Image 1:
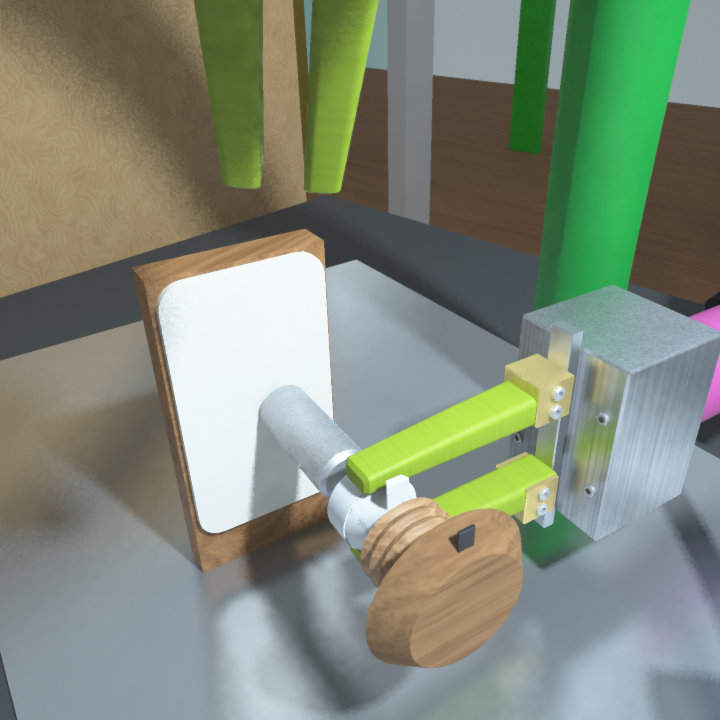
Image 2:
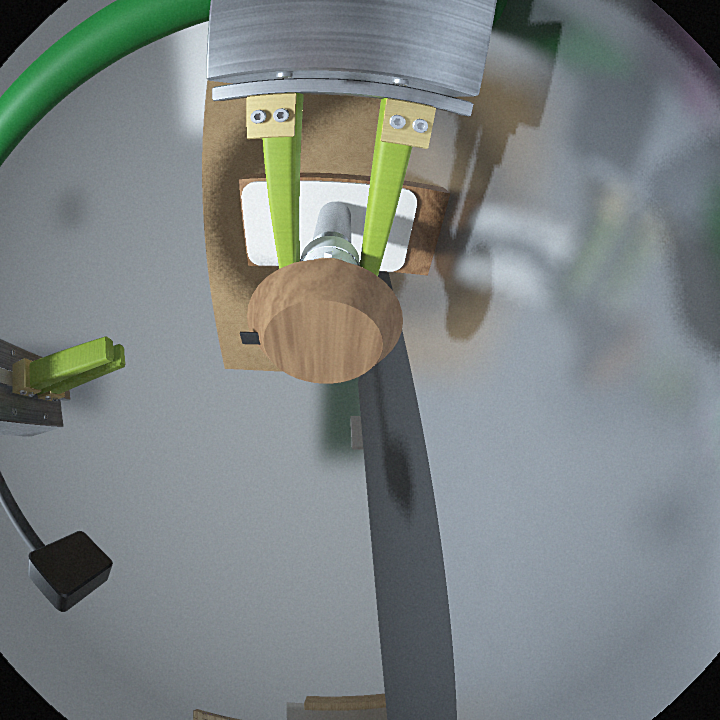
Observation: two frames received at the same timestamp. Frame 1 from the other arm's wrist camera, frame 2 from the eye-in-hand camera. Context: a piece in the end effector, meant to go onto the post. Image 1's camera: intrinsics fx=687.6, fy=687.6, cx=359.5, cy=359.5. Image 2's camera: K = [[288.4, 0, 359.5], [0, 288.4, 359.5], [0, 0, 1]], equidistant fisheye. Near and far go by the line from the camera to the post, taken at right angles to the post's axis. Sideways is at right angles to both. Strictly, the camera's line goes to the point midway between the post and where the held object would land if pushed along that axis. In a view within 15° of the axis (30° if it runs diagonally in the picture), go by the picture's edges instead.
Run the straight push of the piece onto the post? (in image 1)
Yes. It's lined up and straight, so slide it straight on.
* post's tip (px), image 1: (347, 478)
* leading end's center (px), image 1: (363, 495)
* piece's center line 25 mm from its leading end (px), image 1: (403, 539)
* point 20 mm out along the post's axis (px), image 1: (376, 510)
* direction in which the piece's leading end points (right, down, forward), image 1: [-0.51, -0.43, 0.74]
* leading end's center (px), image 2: (329, 262)
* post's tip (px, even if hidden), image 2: (331, 251)
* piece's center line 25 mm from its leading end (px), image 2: (327, 290)
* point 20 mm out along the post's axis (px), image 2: (329, 270)
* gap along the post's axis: 11 mm
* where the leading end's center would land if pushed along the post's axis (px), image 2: (331, 251)
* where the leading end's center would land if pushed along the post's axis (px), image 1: (347, 478)
